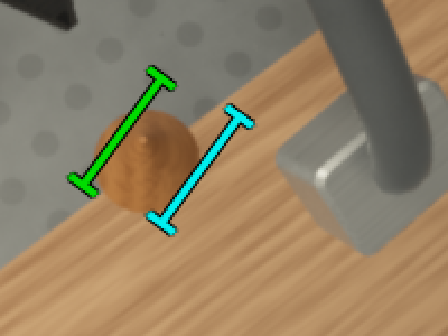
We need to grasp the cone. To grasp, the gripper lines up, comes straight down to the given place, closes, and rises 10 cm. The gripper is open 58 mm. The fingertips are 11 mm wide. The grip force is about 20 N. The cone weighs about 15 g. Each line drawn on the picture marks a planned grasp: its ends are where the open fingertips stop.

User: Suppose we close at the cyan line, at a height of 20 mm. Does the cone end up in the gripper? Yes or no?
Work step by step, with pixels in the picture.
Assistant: Open fingertips: (161, 223) and (239, 116)
Way in: clear.
Between the pads: nothing. They close 7 mm to the side of it.
Answer: No
